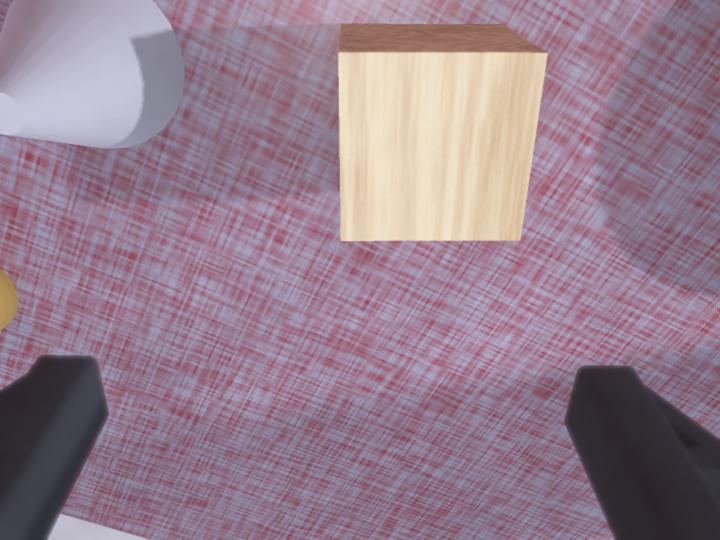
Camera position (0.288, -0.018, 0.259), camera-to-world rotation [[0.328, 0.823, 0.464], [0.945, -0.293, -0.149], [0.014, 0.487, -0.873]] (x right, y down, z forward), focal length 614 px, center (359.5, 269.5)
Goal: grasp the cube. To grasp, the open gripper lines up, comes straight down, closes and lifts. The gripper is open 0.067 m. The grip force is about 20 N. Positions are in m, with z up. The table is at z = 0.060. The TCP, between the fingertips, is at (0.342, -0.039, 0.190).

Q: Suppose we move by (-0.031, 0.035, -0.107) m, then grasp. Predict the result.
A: The fingers miss it, and close on air.

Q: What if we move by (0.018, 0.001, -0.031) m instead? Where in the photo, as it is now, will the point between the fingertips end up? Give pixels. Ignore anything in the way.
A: (378, 353)

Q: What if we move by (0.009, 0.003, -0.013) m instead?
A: (373, 373)
